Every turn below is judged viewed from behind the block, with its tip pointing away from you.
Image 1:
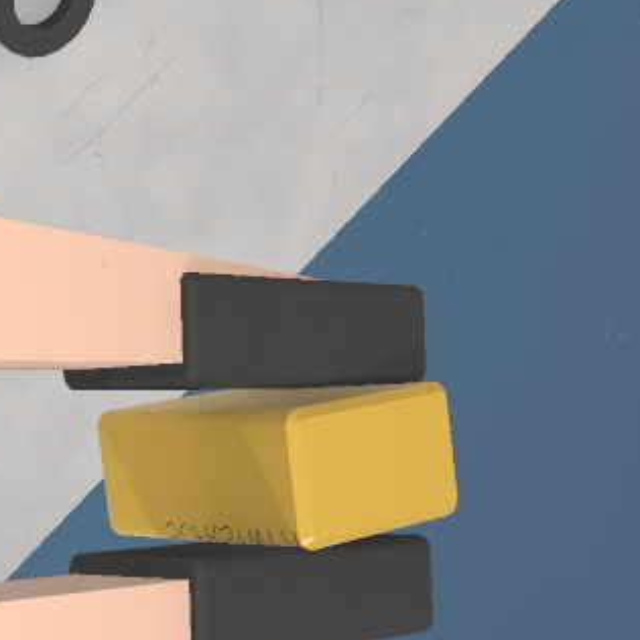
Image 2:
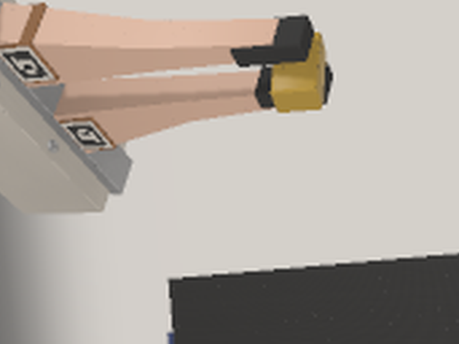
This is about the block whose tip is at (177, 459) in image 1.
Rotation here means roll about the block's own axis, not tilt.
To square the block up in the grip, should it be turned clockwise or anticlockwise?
clockwise
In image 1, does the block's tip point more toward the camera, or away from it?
away
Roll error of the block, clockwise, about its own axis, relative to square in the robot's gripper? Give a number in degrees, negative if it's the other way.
-7
